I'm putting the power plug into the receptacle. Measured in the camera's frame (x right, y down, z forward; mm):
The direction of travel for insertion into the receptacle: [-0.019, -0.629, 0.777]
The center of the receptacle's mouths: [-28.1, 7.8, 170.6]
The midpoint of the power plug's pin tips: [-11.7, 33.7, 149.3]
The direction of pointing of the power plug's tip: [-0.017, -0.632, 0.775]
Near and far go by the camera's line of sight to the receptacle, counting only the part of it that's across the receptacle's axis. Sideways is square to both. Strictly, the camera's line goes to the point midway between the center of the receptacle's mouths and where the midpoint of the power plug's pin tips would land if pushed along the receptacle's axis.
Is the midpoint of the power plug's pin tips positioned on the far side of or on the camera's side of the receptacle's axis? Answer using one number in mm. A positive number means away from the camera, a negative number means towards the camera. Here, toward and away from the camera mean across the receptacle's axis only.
4.2
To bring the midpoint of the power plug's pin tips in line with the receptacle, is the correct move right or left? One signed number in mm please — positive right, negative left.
-16.7
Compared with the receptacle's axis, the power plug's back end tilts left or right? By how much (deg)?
0 degrees
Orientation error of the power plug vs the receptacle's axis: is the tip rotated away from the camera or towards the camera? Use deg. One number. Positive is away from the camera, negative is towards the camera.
0
